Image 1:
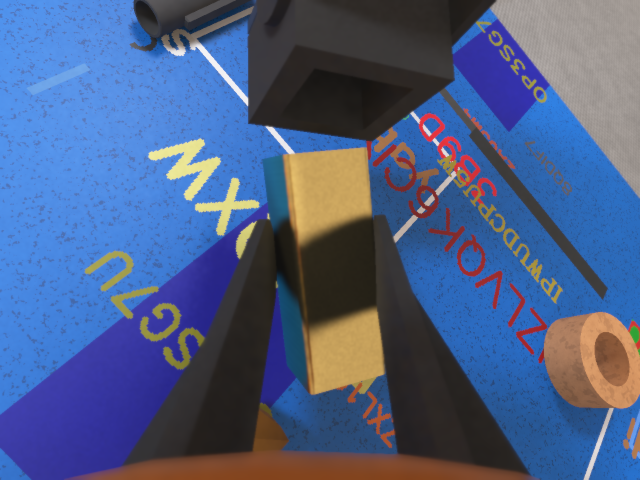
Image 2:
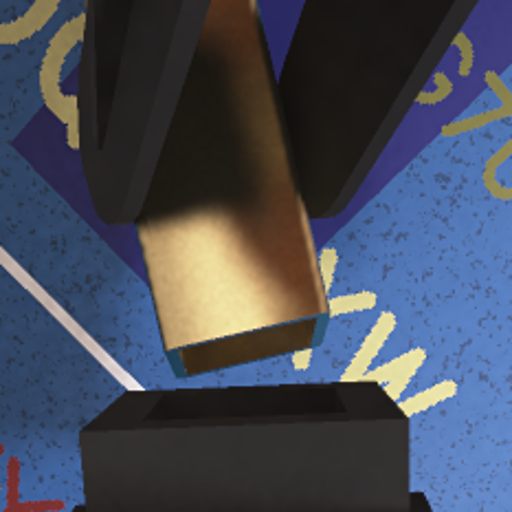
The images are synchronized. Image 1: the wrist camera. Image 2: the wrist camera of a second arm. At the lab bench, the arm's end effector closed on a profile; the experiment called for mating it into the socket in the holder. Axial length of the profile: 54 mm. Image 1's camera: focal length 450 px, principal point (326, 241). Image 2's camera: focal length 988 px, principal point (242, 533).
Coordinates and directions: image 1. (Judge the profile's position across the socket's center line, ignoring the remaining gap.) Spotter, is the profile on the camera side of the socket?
No

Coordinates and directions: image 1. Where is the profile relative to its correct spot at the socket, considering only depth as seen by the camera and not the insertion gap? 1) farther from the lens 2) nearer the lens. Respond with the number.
1

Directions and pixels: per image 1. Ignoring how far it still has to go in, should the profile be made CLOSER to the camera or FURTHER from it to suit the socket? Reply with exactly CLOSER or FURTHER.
CLOSER

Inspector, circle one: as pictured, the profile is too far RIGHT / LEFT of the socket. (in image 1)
Left

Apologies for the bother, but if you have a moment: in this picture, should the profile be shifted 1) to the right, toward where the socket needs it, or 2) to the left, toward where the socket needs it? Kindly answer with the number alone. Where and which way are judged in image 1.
1

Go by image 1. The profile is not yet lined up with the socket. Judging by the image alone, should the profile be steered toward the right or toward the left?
Toward the right

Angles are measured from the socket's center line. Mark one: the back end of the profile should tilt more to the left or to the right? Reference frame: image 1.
left

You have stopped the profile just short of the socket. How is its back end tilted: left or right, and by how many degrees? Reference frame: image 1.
Right, 4°

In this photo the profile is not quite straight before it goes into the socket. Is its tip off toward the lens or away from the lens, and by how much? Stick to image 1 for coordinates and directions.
Toward the lens, 19°

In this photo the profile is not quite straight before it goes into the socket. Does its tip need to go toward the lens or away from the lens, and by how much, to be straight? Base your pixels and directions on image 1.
Away from the lens, 19°
